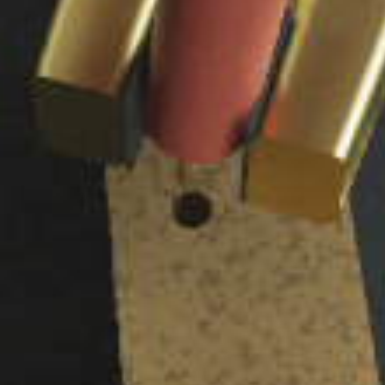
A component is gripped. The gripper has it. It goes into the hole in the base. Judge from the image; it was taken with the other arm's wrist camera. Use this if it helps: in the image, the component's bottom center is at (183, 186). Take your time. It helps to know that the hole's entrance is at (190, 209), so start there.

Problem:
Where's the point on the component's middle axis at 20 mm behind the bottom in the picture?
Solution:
(199, 106)
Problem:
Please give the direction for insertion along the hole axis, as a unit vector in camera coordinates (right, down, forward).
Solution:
[0.05, 0.56, 0.83]
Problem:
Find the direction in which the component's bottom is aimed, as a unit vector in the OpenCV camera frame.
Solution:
[-0.02, 0.48, 0.88]
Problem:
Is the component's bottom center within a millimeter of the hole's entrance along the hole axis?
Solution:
No
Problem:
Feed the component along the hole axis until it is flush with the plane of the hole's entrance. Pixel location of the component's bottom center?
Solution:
(181, 233)
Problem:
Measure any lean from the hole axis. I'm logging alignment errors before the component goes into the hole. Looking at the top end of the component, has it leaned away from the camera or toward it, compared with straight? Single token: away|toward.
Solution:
toward
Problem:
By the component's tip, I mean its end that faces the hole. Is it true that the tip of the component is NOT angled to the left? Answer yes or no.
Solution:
no
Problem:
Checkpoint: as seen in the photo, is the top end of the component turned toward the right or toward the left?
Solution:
right
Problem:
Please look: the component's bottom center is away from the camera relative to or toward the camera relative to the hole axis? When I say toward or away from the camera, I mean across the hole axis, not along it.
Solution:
Toward
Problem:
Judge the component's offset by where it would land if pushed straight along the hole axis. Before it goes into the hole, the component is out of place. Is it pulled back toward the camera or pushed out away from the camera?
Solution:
Pulled back
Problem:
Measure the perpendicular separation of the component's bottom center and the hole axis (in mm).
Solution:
3.3
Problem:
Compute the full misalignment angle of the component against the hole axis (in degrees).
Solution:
7
